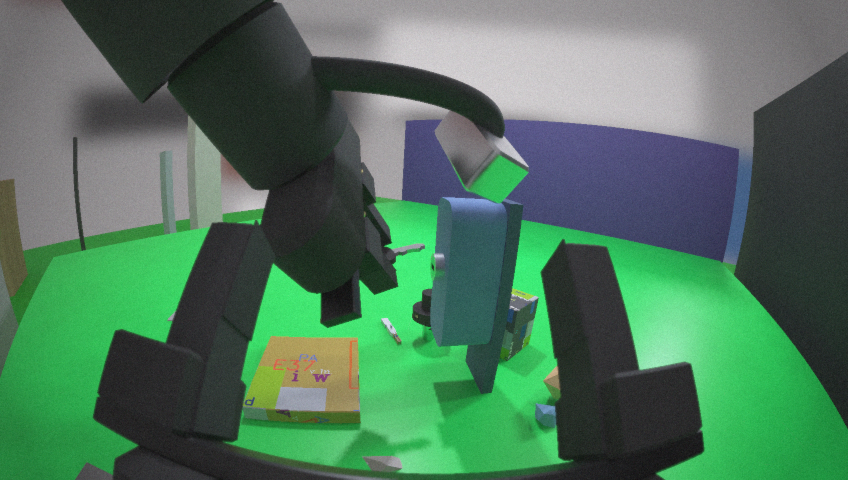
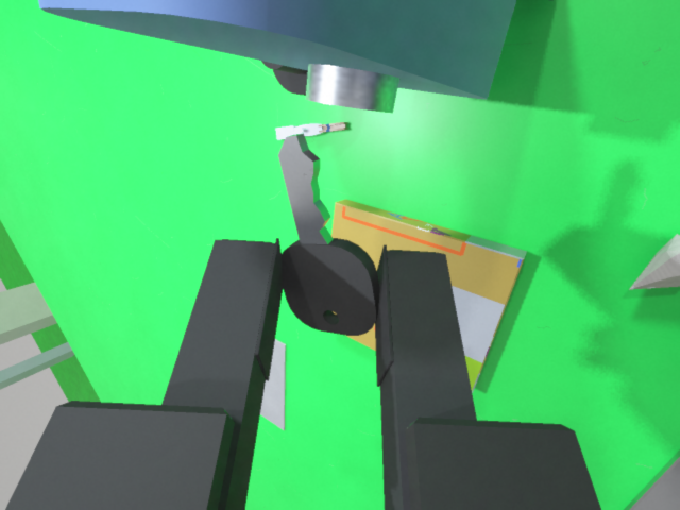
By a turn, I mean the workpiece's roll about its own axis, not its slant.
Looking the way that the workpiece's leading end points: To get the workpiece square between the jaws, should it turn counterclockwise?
no

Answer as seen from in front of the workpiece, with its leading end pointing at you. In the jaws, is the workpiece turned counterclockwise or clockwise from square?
clockwise

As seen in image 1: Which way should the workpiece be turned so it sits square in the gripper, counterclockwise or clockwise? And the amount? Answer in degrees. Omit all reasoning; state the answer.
25° clockwise

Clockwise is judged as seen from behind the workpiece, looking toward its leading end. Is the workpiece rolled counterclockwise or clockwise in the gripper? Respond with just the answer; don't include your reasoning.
counterclockwise
